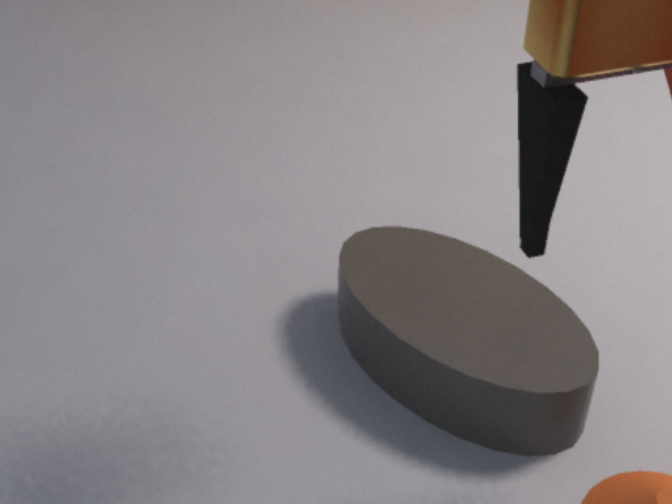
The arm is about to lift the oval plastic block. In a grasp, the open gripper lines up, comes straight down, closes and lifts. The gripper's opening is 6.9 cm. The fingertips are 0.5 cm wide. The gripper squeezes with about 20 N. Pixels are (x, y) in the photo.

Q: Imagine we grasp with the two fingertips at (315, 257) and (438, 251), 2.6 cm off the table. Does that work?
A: No.
